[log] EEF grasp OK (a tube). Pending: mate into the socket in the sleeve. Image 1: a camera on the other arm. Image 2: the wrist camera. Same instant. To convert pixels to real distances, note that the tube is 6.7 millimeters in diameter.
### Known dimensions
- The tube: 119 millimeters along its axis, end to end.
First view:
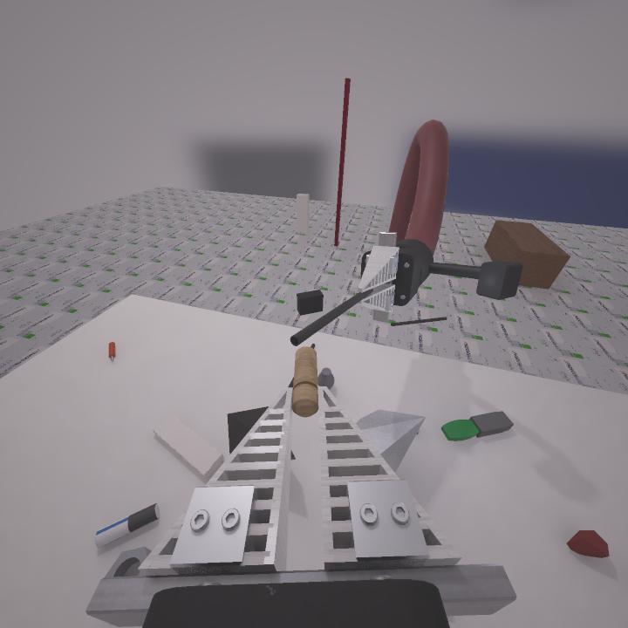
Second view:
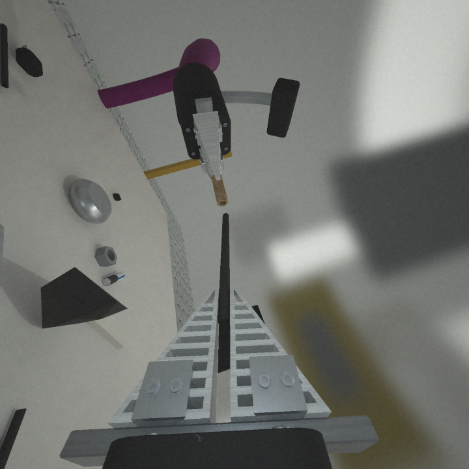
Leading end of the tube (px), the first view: (294, 341)
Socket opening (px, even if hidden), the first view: (306, 354)
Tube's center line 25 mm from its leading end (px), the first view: (317, 325)
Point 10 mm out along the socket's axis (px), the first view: (306, 343)
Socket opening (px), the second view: (222, 203)
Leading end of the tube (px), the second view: (225, 215)
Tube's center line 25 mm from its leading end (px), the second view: (225, 228)
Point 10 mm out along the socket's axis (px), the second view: (224, 211)
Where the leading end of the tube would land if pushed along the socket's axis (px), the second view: (223, 206)
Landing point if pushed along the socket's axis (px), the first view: (293, 354)
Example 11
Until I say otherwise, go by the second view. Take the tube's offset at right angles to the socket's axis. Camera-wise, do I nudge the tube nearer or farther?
nearer
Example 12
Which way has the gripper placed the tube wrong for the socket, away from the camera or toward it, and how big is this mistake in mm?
Away from the camera, 6.8 mm.
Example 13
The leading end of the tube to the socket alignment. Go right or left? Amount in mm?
0.0 mm
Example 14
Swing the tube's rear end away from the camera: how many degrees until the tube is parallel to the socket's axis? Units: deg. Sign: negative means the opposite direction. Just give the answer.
34
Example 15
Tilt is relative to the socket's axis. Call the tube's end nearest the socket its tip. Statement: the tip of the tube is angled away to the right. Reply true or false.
true
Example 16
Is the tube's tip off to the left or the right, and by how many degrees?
The right, 7°
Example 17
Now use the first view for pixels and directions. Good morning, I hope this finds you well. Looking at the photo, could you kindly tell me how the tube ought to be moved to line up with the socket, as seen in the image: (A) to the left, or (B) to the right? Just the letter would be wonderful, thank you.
B
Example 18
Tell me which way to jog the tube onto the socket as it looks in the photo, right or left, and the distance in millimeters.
Right, 6.8 millimeters
